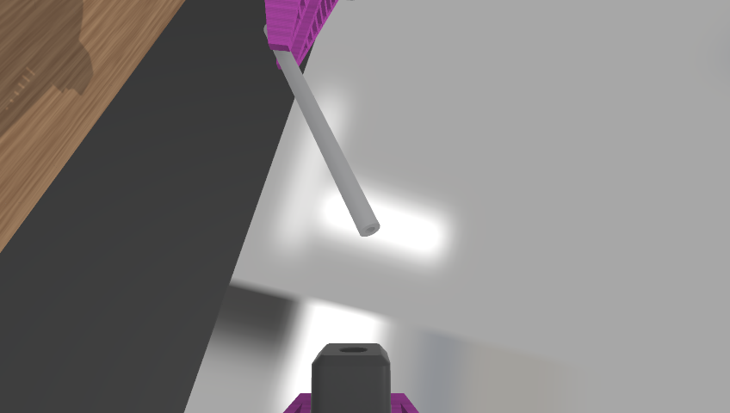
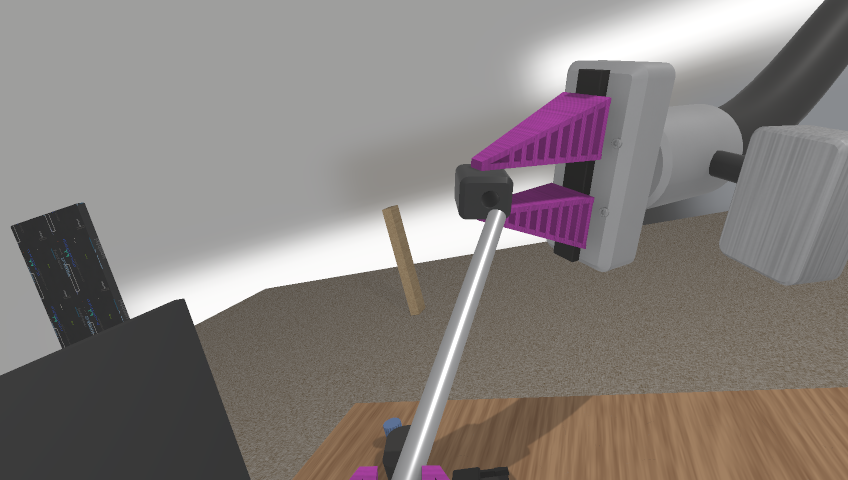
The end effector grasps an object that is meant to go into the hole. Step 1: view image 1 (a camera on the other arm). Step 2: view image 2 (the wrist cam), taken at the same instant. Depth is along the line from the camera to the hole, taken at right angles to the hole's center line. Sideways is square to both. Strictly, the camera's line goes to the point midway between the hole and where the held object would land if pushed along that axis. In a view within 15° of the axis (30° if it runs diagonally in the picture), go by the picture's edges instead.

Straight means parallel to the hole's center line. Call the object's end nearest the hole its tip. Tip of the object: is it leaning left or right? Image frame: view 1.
Right.
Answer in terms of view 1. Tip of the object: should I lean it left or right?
Left.
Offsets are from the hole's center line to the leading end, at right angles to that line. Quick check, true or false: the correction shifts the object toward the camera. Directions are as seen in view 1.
True
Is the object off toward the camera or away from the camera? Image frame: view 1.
away from the camera
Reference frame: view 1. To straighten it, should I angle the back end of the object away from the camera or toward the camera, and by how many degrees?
Toward the camera, 22 degrees
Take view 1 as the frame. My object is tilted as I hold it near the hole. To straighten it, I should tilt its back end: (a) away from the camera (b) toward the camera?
b
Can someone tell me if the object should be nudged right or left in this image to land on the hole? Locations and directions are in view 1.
It should be nudged left.
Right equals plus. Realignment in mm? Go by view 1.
-4.4 mm
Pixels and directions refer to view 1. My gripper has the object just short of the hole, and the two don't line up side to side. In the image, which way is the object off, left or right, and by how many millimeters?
Right, 4.4 mm
